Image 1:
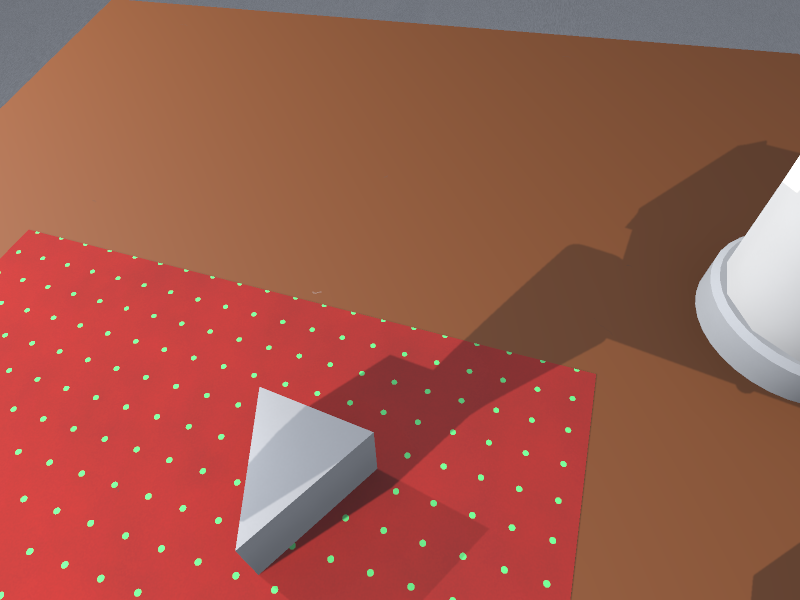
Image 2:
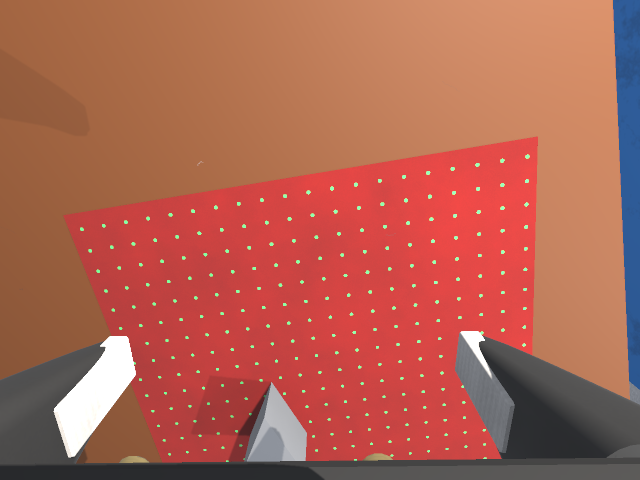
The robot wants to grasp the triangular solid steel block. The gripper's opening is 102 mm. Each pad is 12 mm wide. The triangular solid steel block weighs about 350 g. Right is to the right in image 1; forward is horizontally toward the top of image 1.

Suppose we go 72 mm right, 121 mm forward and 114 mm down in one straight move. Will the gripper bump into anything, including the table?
No.
